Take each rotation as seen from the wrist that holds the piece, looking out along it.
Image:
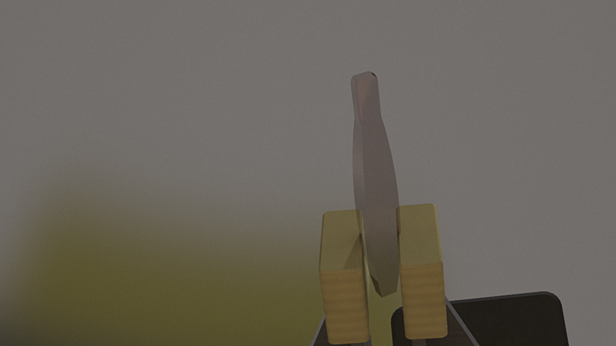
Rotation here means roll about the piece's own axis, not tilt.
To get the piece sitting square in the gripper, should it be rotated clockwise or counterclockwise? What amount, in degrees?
counterclockwise, 28 degrees
